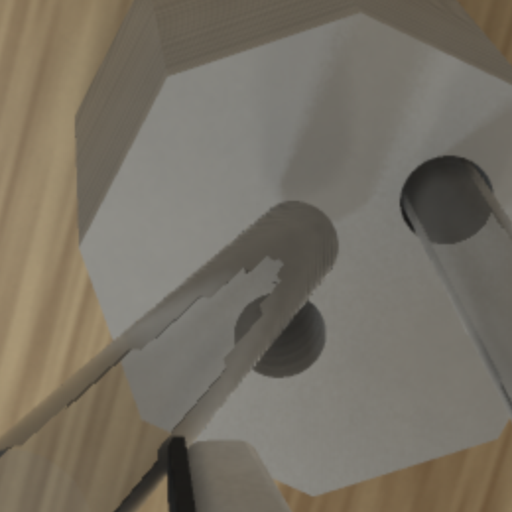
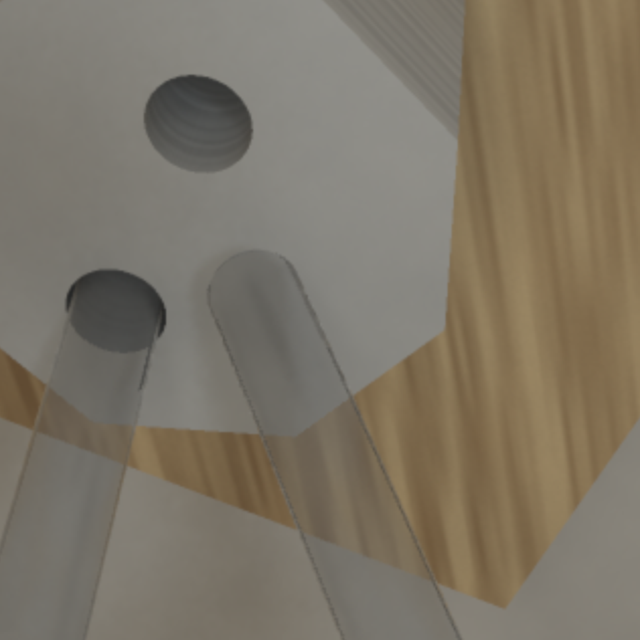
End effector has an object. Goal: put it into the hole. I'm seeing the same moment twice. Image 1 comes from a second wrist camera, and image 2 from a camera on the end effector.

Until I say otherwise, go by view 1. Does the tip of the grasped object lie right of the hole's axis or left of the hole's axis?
Right
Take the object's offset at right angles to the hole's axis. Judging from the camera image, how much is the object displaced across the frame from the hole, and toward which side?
5.0 mm toward the right
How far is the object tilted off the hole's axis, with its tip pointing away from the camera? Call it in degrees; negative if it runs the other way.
+16.0
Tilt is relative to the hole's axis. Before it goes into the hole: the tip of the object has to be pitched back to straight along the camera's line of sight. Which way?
Toward the lens
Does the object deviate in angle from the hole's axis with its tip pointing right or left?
Right
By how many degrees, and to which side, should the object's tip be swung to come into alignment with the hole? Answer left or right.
12.7 degrees, left
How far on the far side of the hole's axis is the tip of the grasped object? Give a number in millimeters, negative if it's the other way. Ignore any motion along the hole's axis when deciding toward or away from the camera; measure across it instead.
-14.1
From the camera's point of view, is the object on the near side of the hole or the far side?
The near side.
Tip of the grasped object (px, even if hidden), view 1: (296, 242)
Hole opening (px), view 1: (280, 335)
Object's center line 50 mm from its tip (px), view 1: (202, 339)
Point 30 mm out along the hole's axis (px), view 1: (313, 456)
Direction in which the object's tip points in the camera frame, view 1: [0.29, -0.02, 0.96]
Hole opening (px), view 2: (198, 125)
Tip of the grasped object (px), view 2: (251, 285)
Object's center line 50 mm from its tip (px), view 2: (391, 616)
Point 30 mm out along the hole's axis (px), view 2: (158, 289)
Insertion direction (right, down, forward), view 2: [0.00, -0.71, 0.71]
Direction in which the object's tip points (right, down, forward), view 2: [-0.34, -0.72, 0.61]
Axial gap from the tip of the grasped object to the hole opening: 8.0 mm
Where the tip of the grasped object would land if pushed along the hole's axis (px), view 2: (258, 244)
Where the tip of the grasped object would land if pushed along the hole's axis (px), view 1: (288, 217)
